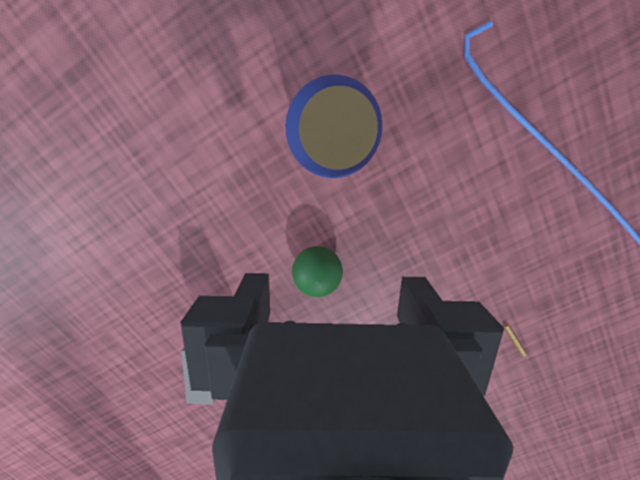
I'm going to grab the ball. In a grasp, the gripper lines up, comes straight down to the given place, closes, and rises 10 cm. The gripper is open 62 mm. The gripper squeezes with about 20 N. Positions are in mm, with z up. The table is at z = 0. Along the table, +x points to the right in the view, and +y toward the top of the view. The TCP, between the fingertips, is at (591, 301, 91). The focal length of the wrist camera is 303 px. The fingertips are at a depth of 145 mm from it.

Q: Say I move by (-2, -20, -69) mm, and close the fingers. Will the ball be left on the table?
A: No.

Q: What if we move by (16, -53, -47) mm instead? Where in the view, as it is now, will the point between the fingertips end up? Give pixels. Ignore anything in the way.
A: (352, 326)

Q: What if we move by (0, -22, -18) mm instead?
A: (332, 312)

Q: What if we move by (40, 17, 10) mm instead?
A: (429, 272)

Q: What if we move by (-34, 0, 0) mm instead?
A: (263, 294)

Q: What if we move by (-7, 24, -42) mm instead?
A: (318, 221)

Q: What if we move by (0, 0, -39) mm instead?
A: (331, 261)

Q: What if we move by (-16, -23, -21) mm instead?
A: (304, 311)

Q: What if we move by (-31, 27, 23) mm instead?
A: (257, 263)
